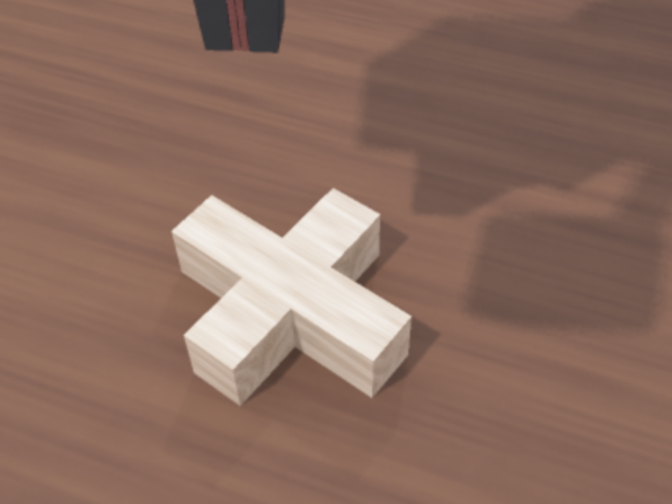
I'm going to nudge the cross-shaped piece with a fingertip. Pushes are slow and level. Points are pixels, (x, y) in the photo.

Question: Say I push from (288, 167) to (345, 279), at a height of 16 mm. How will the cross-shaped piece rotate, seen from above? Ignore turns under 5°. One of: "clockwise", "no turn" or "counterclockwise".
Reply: clockwise
